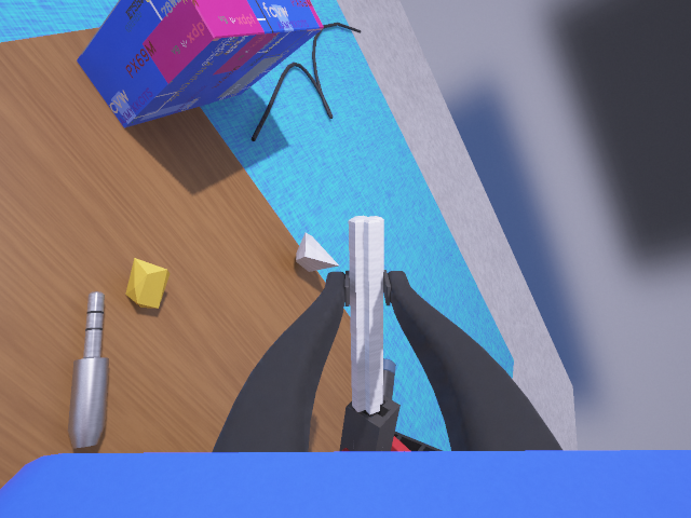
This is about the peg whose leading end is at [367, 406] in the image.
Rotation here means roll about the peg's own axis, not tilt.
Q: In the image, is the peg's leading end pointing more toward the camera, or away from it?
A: away
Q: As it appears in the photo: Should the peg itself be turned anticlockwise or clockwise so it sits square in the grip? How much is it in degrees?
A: clockwise, 28 degrees
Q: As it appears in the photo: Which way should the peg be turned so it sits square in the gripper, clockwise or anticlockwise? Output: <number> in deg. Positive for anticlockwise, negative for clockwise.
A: -28
